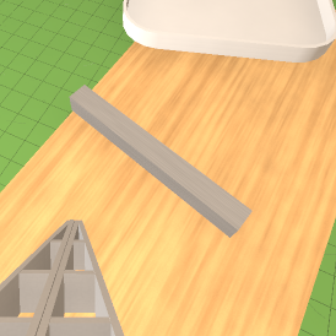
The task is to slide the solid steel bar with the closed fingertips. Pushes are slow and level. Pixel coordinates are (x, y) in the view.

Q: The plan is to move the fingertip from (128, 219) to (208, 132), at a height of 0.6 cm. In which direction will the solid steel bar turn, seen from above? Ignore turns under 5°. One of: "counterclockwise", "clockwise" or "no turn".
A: counterclockwise
